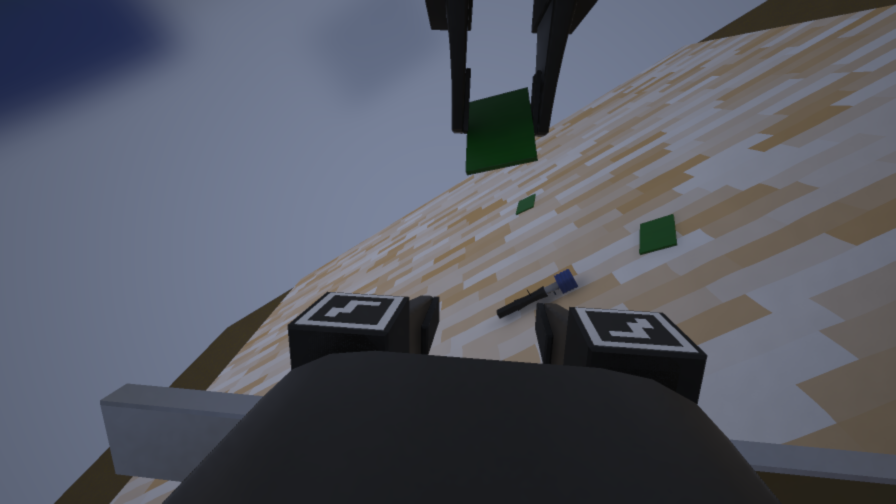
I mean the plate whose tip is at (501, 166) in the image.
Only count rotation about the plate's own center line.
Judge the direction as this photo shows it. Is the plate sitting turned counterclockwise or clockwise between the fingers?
counterclockwise

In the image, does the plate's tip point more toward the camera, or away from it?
toward

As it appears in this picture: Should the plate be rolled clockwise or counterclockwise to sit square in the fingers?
clockwise

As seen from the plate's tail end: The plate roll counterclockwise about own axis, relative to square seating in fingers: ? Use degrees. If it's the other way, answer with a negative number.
-18
